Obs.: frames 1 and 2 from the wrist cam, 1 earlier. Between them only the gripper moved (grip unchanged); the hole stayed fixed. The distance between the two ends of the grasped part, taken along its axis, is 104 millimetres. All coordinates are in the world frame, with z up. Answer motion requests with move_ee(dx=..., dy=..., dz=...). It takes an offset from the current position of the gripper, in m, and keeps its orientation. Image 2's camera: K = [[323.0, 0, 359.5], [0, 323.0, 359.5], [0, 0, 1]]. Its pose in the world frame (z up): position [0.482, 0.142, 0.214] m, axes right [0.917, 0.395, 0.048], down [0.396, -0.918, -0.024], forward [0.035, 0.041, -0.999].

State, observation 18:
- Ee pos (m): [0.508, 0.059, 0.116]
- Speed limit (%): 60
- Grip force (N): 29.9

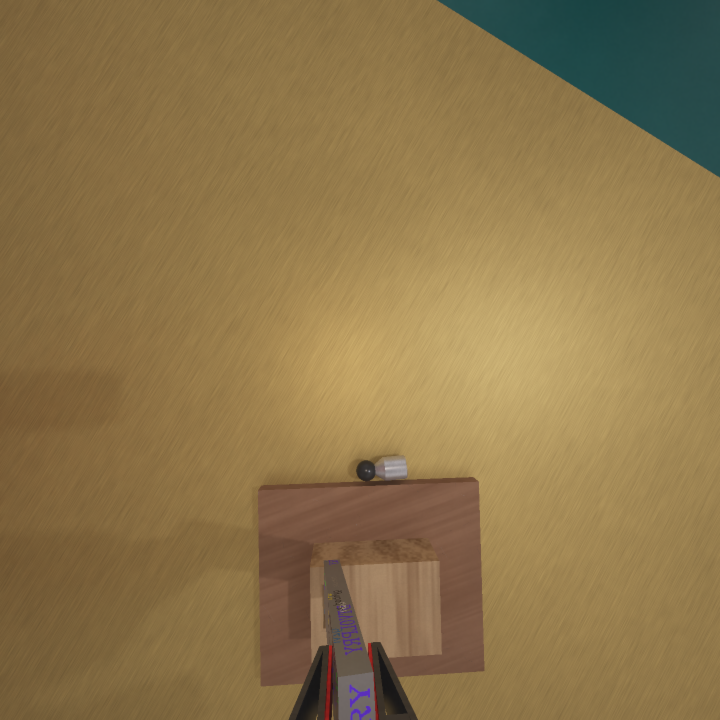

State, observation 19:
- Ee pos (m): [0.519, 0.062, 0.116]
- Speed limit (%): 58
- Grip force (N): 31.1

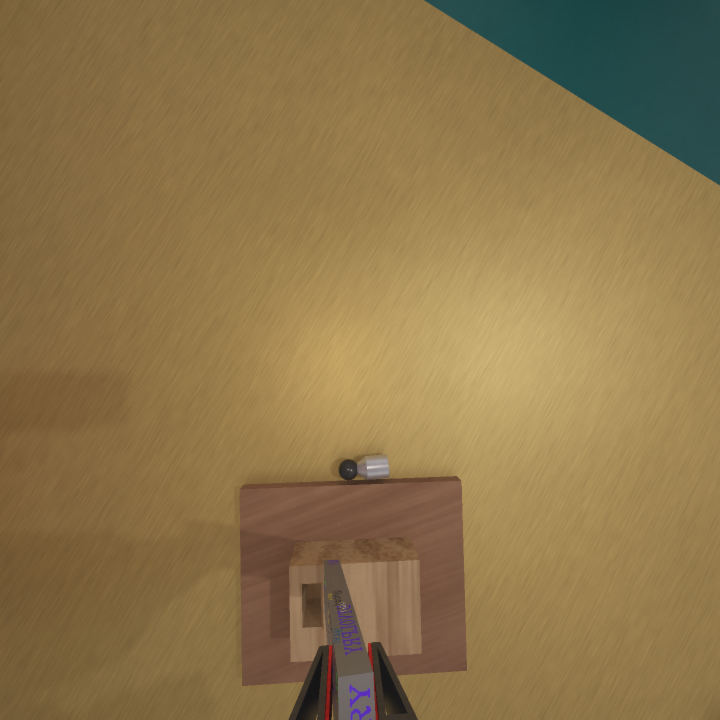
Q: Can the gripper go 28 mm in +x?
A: move_ee(dx=0.028, dy=0.000, dz=0.000)
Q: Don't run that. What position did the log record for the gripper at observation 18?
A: [0.508, 0.059, 0.116]
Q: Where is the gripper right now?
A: [0.519, 0.062, 0.116]
